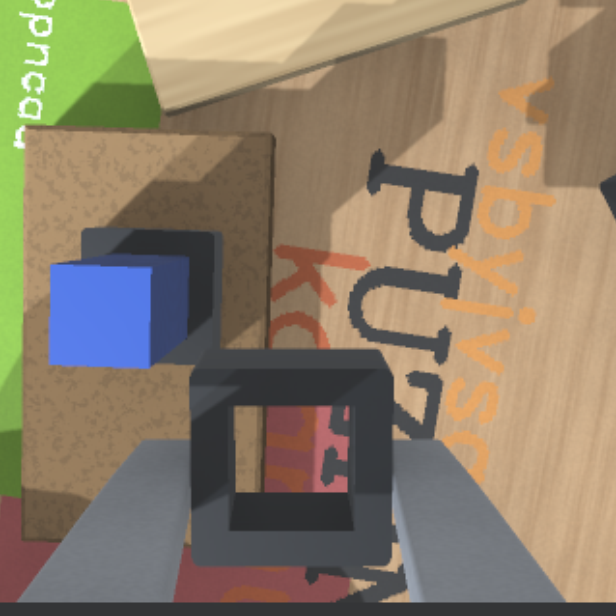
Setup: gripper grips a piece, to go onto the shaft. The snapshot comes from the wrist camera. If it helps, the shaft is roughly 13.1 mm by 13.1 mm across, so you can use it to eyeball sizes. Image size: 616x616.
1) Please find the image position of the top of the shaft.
(99, 316)

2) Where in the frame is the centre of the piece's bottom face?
(291, 437)

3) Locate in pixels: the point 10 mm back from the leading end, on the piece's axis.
(291, 453)

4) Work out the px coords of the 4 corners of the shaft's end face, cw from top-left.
(50, 264), (151, 267), (149, 368), (49, 364)

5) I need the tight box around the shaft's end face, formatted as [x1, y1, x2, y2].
[49, 264, 151, 368]

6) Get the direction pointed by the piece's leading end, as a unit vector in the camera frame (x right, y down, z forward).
[0.00, -0.17, 0.99]

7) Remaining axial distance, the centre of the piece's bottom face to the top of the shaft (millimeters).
Hard to tell from nearly end-on: roughly 2 to 22 mm. A side view would settle it.

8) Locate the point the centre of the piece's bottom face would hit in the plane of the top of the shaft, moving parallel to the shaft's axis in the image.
(294, 419)

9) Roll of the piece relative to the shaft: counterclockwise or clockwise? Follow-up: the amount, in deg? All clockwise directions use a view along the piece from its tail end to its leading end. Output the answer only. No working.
2° counterclockwise

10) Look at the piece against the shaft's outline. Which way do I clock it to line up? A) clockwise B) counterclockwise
A

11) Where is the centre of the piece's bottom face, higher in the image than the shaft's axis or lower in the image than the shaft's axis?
Lower

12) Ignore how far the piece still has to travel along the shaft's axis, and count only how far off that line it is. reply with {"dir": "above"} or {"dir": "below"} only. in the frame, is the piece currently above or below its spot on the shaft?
{"dir": "below"}

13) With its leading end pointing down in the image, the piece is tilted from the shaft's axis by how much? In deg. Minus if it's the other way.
-2

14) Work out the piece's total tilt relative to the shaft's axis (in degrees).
2
